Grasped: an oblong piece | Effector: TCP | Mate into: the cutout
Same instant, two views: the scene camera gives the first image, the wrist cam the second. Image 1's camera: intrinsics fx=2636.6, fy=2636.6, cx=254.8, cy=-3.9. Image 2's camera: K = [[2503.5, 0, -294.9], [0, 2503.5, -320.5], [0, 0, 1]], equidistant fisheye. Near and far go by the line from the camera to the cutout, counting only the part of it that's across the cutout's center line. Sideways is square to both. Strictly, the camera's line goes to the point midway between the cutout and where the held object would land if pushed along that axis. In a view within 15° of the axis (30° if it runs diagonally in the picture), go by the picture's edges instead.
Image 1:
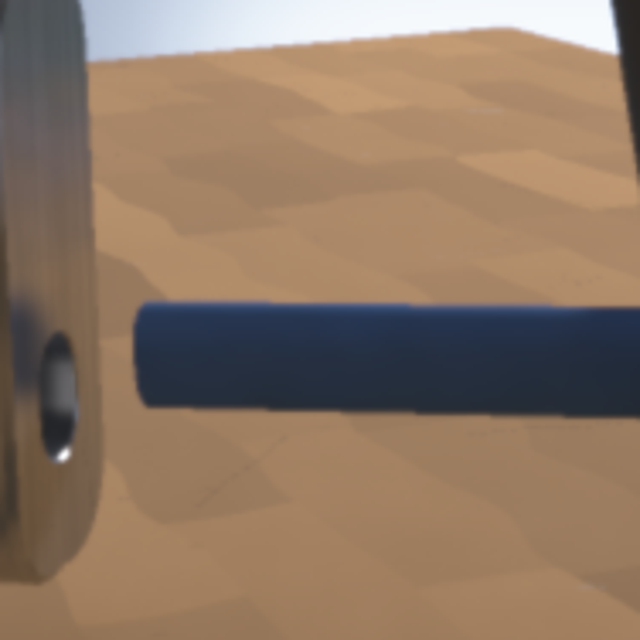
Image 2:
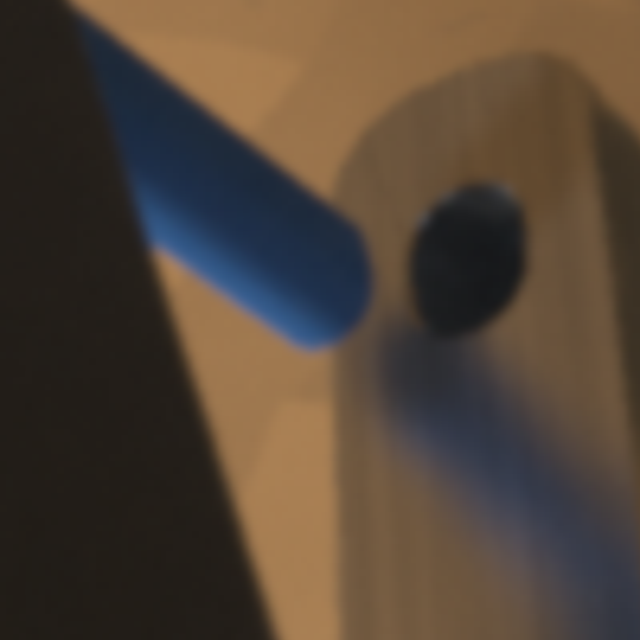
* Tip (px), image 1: (143, 354)
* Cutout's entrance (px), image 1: (59, 395)
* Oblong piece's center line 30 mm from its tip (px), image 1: (533, 361)
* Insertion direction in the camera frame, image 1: [-0.95, 0.00, 0.30]
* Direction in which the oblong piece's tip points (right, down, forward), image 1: [-0.97, 0.02, 0.25]
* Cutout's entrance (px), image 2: (466, 259)
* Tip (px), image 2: (328, 286)
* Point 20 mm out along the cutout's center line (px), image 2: (271, 74)
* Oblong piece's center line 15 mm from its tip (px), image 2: (160, 160)
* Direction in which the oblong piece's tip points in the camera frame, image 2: [0.71, 0.57, 0.42]
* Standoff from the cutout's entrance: 5 mm
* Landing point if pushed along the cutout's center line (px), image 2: (371, 323)
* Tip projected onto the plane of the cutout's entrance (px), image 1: (88, 351)
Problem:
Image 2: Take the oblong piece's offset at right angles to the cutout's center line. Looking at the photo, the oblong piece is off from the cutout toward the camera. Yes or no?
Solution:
No
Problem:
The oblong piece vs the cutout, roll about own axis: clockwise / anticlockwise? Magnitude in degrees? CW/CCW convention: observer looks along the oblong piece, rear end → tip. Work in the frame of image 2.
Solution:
Anticlockwise, 9 degrees
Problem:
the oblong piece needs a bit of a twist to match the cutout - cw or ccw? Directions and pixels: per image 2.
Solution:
cw
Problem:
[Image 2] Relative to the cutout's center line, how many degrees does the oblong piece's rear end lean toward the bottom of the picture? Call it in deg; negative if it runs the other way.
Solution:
+3
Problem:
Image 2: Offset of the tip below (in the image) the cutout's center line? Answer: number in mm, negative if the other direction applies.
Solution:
+6
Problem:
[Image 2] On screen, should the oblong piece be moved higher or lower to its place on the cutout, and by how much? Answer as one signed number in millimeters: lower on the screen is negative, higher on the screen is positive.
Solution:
+6 mm
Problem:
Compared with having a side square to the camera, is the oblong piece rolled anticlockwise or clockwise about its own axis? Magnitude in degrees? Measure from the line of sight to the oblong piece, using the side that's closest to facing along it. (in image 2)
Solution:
Clockwise, 30 degrees
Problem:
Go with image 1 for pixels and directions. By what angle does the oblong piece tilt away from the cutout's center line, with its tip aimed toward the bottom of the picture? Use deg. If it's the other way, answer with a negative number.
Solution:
+2
